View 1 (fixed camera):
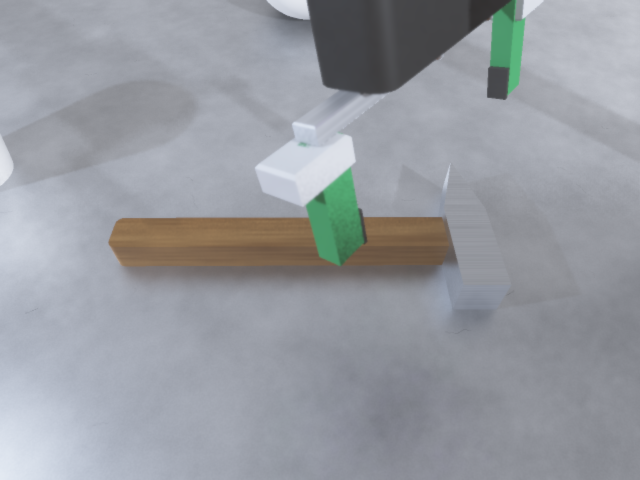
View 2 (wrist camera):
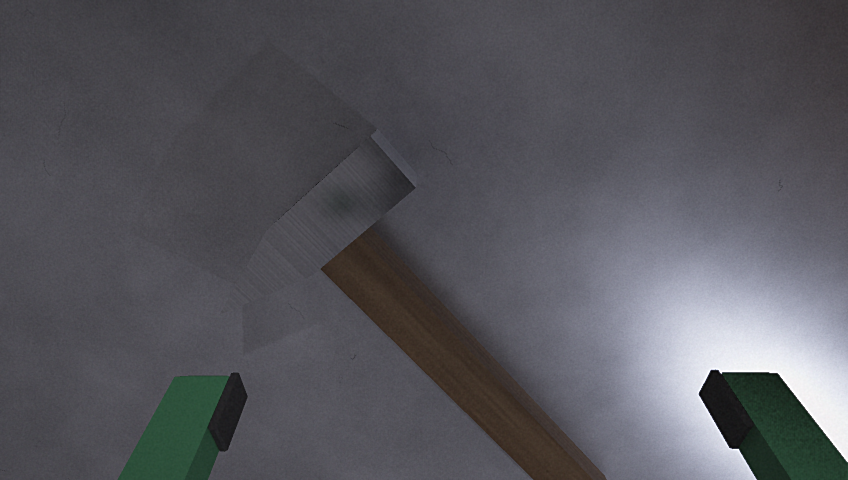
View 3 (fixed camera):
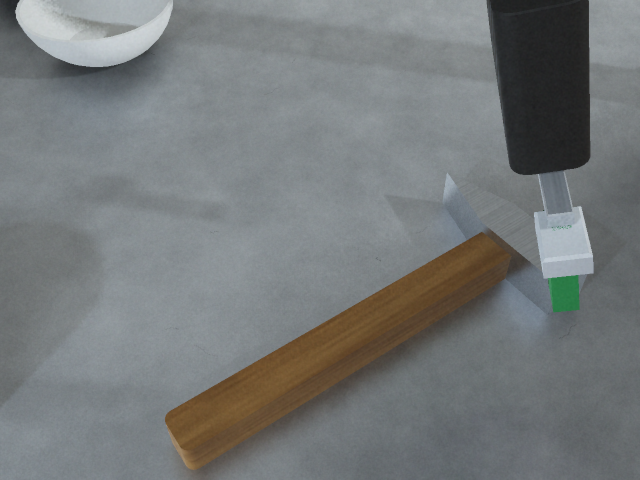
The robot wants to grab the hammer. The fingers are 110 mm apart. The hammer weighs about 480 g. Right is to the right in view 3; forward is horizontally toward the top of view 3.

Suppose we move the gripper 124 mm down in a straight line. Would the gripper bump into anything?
Yes.
